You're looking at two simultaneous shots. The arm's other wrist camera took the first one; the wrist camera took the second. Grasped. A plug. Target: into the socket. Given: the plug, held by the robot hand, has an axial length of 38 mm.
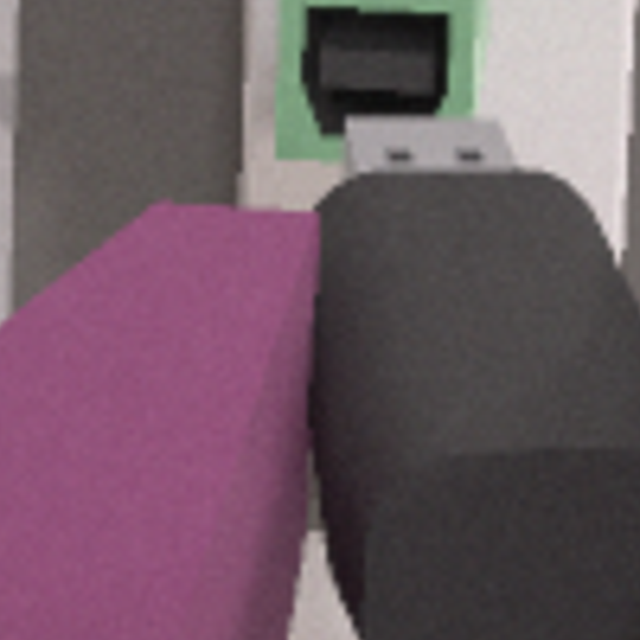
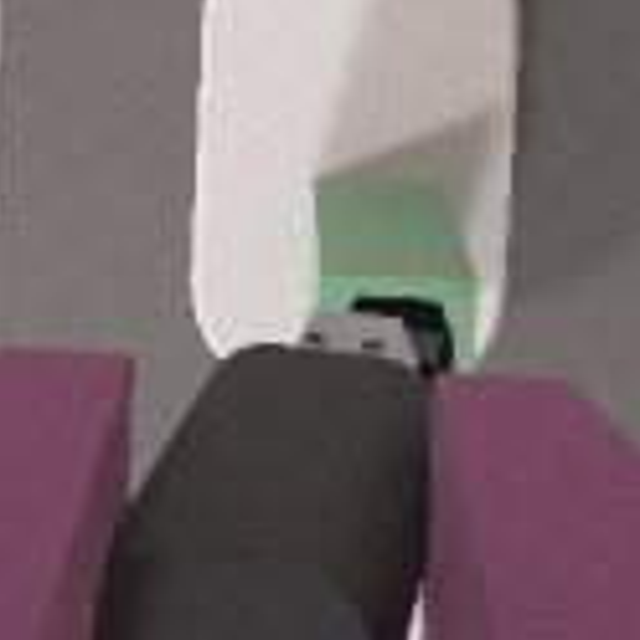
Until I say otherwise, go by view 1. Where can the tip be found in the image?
[418, 184]

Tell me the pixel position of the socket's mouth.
[375, 75]

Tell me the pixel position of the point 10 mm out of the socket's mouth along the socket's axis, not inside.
[356, 136]

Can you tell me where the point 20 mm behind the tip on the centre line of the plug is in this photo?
[471, 358]

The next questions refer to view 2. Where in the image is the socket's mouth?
[394, 349]

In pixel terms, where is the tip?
[355, 366]

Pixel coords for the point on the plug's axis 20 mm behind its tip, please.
[299, 499]

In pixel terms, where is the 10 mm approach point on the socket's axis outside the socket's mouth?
[404, 407]

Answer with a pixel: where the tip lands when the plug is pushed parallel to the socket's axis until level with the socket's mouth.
[349, 313]

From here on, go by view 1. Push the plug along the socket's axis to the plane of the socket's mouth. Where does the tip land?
[431, 121]

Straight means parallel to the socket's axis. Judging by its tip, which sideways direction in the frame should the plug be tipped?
Right

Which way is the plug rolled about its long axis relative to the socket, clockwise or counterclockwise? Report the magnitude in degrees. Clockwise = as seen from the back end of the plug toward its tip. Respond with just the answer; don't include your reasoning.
0°

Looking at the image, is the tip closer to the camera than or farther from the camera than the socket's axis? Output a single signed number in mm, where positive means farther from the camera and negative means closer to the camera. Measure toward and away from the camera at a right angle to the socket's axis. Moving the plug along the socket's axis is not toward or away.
1.8
